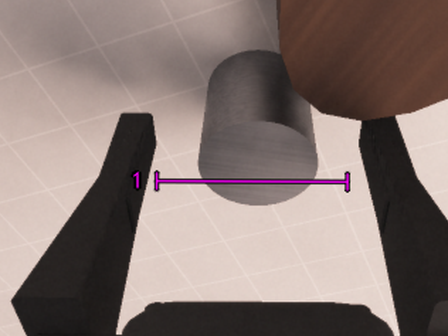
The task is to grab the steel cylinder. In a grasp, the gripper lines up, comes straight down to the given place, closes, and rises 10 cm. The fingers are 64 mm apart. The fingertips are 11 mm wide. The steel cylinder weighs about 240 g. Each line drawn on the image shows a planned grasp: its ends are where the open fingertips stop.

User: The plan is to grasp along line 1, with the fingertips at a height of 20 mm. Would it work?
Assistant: No
